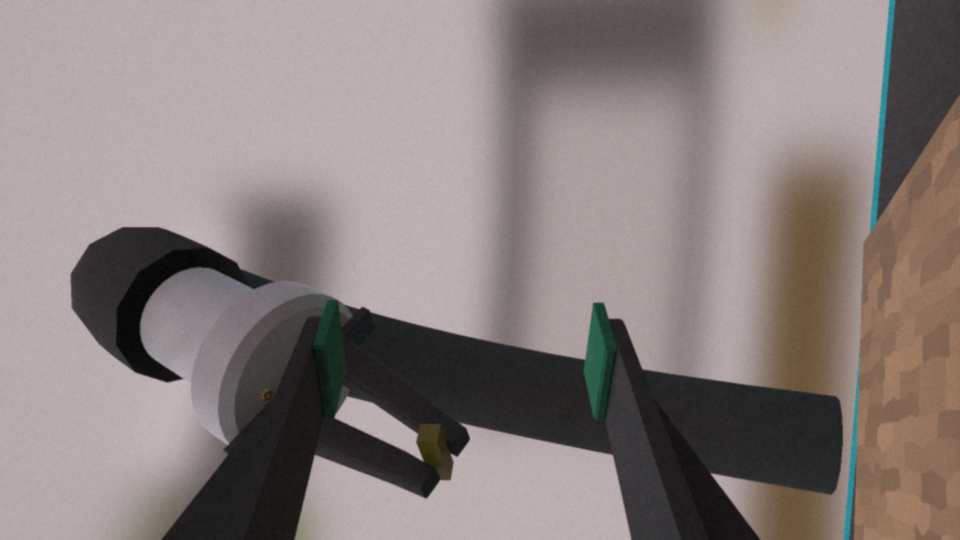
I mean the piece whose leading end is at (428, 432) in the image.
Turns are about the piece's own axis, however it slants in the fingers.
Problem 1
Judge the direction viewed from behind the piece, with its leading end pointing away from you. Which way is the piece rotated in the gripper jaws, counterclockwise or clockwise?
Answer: clockwise
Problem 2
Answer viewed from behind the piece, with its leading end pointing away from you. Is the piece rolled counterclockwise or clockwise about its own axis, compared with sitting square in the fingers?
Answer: clockwise
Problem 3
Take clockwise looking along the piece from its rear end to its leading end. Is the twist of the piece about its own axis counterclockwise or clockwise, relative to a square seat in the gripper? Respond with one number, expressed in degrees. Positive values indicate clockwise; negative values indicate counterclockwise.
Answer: 29
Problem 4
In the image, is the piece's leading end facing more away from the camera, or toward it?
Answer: toward
